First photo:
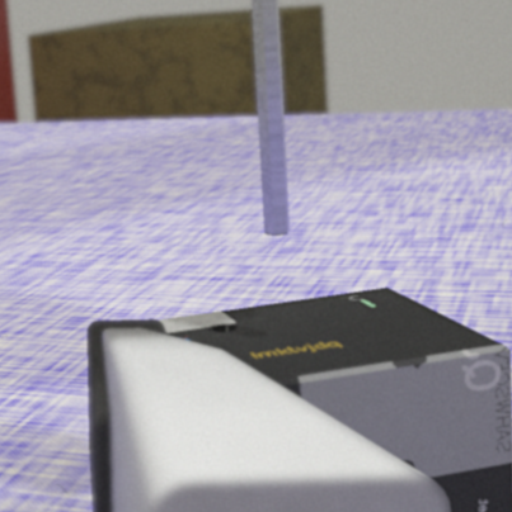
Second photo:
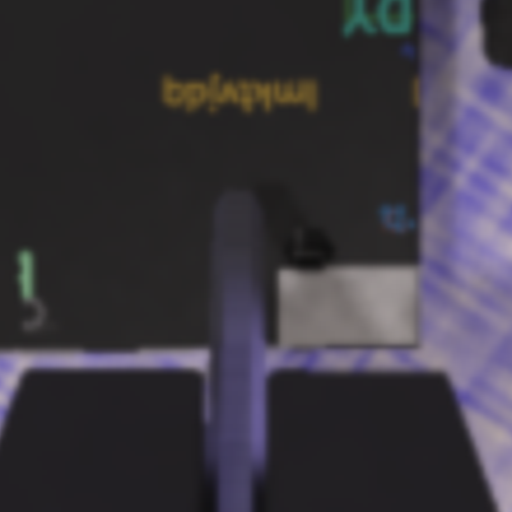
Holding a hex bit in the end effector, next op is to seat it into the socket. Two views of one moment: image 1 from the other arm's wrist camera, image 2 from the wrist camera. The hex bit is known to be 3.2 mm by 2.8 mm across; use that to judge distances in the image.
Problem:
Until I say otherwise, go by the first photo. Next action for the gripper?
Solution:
Shift the hex bit 7.2 mm left and 5.3 mm farther from the camera. Then slide it straight in.
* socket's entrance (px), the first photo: (222,328)
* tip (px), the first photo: (277,233)
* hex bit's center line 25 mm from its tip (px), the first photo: (266,21)
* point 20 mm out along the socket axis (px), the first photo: (212,171)
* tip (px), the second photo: (238,208)
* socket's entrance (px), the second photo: (309,250)
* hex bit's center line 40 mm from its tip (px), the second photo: (235,437)
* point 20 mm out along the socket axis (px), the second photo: (316,348)
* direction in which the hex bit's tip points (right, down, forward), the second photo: [-0.01, -0.30, 0.95]
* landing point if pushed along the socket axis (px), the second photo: (238,153)
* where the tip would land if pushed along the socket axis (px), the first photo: (283,339)
